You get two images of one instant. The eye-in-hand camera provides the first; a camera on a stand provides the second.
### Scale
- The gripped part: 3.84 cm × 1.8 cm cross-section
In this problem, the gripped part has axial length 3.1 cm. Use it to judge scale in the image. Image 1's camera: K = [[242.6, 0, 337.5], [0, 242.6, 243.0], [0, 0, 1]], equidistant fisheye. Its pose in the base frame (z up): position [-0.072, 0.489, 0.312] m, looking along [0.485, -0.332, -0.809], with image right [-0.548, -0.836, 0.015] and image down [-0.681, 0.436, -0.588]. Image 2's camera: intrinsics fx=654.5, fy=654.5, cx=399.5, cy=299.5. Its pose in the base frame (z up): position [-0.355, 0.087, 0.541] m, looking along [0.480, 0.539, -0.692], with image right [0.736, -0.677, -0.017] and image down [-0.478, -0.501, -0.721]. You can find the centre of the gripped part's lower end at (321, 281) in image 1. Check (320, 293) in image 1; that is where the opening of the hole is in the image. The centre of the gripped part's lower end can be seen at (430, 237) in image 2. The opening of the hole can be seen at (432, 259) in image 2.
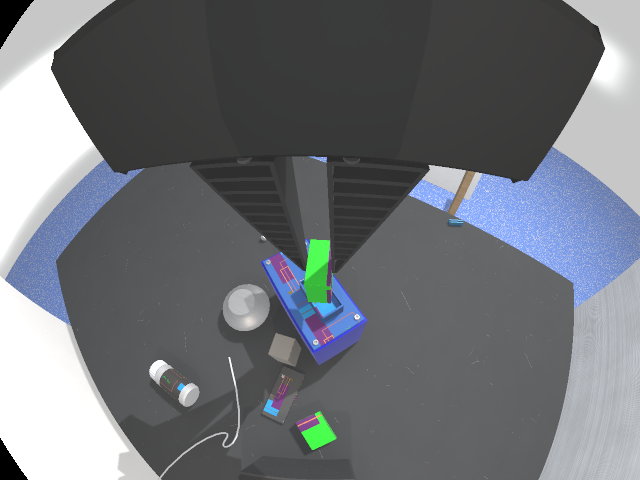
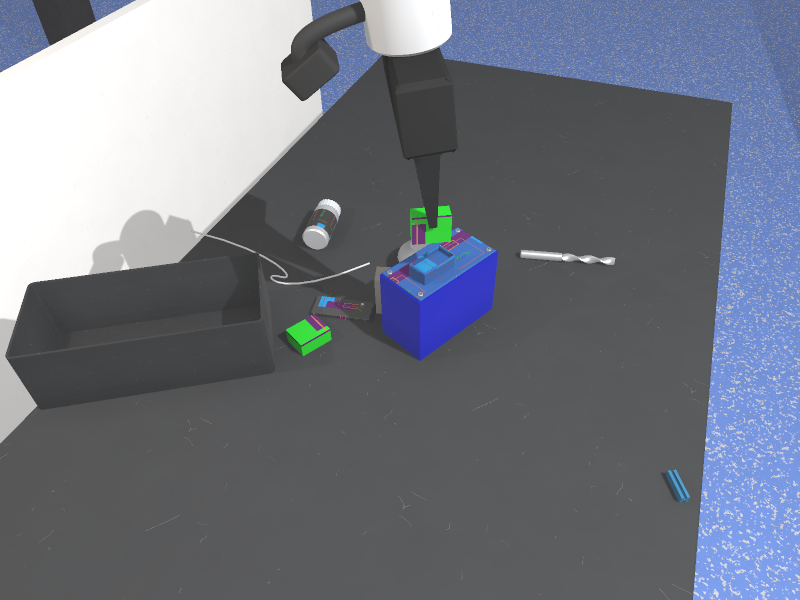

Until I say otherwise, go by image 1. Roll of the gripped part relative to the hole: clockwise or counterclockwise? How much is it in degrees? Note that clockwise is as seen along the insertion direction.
Clockwise, 36 degrees

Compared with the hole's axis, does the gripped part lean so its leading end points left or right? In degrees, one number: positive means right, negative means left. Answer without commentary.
0
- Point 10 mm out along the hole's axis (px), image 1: (320, 288)
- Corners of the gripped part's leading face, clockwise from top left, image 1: (313, 260), (333, 261), (331, 303), (308, 301)
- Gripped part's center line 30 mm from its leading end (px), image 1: (319, 261)
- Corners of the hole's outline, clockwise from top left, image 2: (410, 263), (439, 245), (453, 254), (424, 273)
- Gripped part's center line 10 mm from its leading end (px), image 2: (430, 229)
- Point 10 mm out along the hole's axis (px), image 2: (432, 251)
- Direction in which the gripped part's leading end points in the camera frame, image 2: [0.02, 0.72, 0.69]
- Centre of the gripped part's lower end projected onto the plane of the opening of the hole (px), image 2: (429, 260)
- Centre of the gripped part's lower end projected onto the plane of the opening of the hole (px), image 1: (323, 295)
